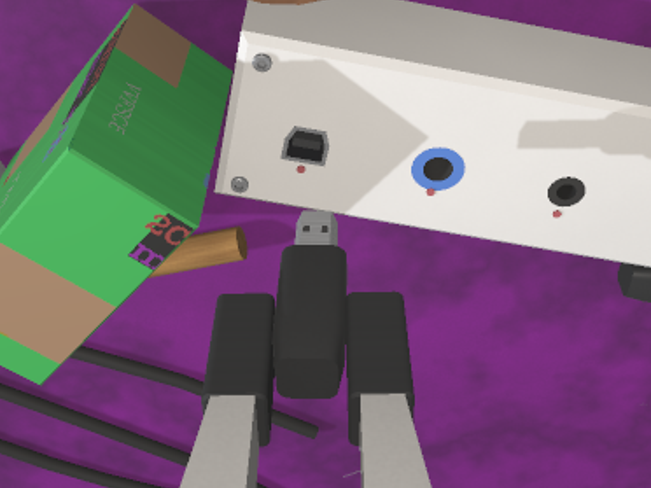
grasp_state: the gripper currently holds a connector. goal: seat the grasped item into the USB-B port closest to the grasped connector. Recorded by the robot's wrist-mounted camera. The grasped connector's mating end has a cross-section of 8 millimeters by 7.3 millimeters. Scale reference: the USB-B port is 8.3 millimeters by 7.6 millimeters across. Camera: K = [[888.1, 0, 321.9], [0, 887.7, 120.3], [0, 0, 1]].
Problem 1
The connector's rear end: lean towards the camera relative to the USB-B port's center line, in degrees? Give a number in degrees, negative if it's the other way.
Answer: 0

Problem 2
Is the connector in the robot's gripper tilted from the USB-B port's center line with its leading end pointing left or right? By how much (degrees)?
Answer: Right, 1°

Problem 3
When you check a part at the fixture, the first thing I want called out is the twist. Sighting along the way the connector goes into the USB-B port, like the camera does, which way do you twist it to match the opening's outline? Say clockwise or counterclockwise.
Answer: clockwise

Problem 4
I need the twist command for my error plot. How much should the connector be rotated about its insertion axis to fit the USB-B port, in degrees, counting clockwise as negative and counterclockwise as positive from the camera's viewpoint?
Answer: -12°

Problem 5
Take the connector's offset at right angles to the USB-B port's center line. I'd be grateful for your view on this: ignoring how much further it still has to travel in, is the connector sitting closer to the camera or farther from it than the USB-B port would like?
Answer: closer
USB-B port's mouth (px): [306, 145]
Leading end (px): [317, 224]
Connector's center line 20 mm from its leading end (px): [312, 297]
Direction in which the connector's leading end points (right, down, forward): [0.04, -0.55, 0.83]
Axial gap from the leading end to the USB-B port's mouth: 29.4 mm
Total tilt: 1°
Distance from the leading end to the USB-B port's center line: 3.9 mm
